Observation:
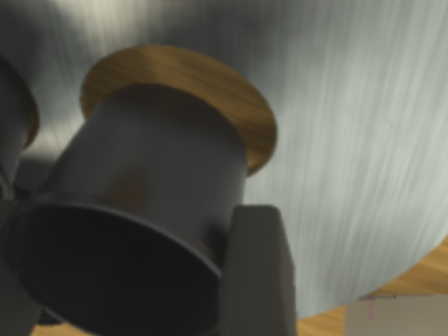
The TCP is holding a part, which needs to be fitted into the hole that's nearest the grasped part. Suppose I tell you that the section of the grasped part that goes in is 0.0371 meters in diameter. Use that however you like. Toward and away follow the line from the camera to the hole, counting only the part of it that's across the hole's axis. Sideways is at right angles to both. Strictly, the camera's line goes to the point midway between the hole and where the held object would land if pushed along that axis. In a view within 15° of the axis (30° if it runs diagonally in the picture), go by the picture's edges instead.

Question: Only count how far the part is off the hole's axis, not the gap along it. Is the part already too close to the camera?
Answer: No

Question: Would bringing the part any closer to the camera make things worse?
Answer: No

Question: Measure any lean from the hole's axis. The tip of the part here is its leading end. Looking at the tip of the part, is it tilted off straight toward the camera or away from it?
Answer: Away

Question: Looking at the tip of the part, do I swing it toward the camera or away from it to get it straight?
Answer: Toward

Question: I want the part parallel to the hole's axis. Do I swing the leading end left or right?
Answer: Left

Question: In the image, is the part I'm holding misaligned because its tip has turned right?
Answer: Yes
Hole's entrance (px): (176, 124)
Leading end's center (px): (166, 150)
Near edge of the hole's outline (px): (200, 53)
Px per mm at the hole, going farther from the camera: 2.9
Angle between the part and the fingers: 4°
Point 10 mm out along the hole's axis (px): (165, 160)
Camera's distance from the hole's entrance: 13.8 cm
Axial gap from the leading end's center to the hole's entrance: 3 mm
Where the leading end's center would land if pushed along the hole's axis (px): (169, 139)
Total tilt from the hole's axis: 7°
